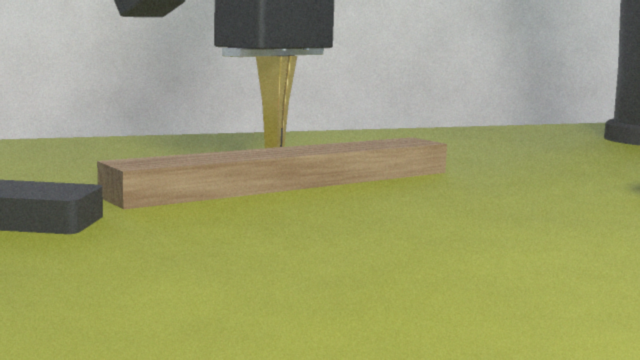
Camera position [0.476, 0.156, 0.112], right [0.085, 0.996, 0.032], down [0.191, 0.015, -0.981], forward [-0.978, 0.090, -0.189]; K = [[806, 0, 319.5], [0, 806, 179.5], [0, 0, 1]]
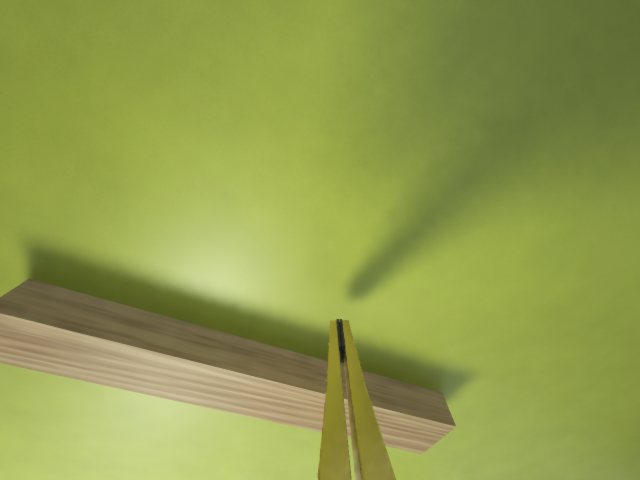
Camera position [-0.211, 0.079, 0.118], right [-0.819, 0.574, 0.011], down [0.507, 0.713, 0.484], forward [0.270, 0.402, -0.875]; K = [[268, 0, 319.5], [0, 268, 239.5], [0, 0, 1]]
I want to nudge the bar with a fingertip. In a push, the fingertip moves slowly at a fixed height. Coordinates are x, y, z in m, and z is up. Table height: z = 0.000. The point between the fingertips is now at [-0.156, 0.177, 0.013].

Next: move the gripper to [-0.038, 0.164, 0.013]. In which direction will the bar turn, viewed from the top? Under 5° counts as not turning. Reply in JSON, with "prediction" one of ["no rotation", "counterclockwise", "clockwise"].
{"prediction": "counterclockwise"}
